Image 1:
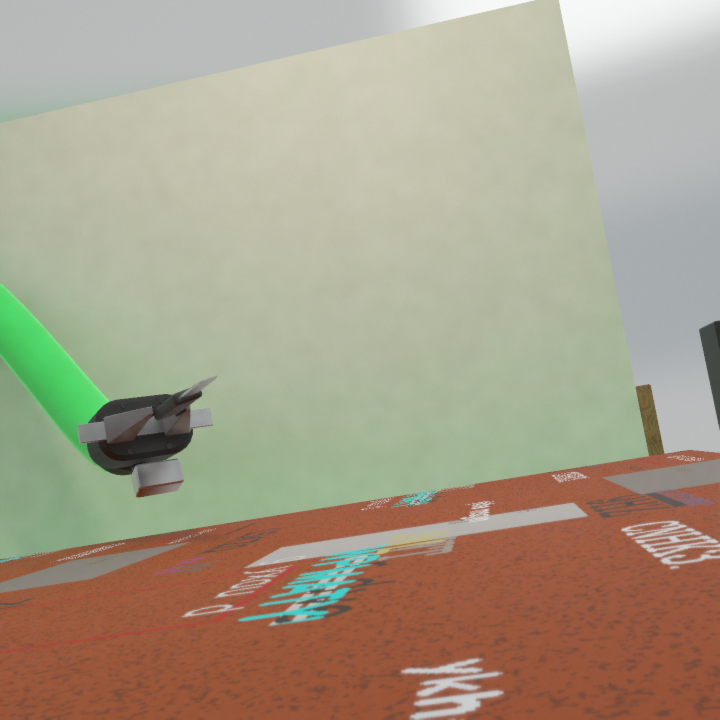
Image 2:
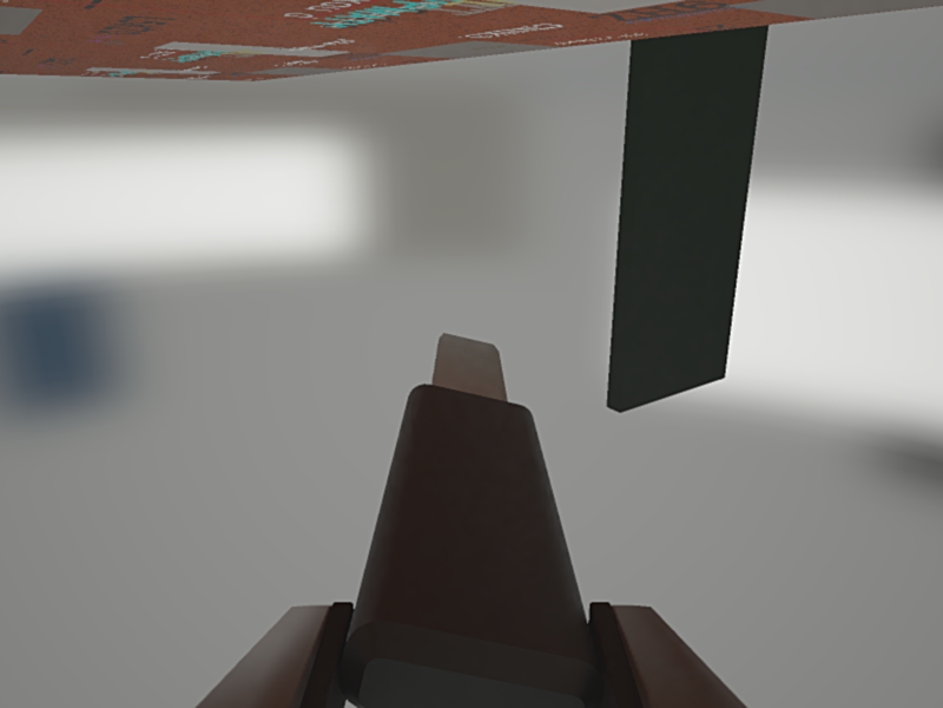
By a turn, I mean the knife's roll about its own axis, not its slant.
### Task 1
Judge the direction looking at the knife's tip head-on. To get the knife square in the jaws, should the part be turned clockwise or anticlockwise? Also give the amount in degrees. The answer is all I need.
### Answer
clockwise, 13 degrees
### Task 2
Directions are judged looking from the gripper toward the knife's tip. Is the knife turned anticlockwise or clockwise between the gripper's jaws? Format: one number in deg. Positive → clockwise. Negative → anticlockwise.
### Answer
+13
